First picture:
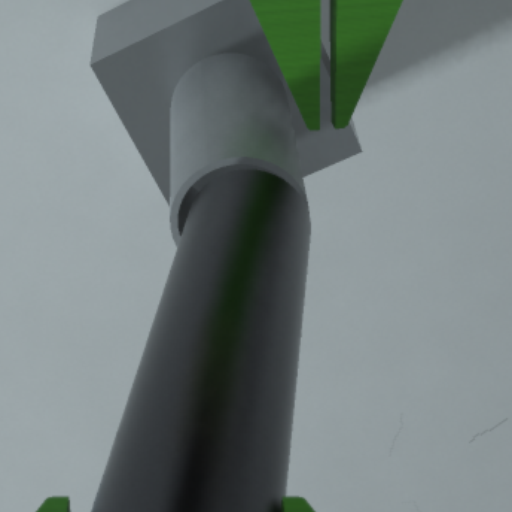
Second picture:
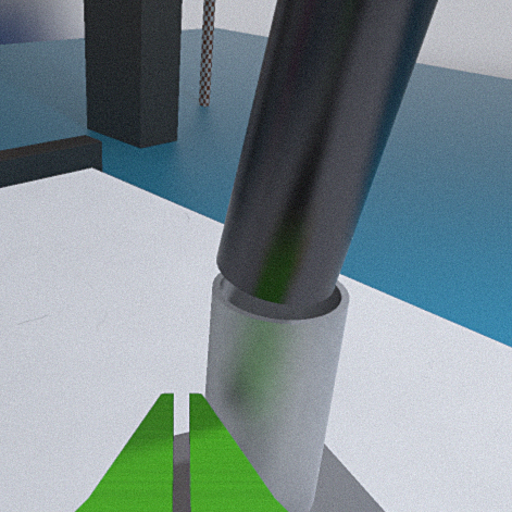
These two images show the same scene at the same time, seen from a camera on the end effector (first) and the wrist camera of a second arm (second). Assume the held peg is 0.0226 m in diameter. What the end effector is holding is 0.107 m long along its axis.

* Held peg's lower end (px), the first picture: (249, 227)
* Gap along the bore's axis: 4.6 mm
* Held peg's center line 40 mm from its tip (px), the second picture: (340, 52)
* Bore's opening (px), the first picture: (239, 220)
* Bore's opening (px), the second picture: (280, 289)
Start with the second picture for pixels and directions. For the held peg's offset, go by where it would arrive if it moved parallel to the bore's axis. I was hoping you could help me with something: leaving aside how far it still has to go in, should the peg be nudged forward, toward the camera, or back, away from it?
back
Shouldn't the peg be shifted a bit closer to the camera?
No
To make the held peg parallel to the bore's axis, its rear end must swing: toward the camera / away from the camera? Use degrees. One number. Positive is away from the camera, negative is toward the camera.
4.4
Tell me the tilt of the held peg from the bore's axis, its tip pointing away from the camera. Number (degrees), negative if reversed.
4.4
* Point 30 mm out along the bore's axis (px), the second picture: (299, 133)
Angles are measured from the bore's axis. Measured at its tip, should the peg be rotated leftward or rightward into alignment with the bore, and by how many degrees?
Rightward, 8.6°
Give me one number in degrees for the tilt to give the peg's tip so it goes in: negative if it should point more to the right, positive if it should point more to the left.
-8.6°
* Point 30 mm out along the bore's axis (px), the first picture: (247, 309)
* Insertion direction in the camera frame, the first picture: [0.00, -0.59, 0.81]
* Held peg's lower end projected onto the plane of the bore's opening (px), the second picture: (272, 292)
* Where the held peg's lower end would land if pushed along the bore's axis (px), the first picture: (247, 215)
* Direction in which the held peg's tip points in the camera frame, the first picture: [0.14, -0.50, 0.85]
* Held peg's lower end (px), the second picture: (275, 270)
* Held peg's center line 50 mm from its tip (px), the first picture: (219, 368)
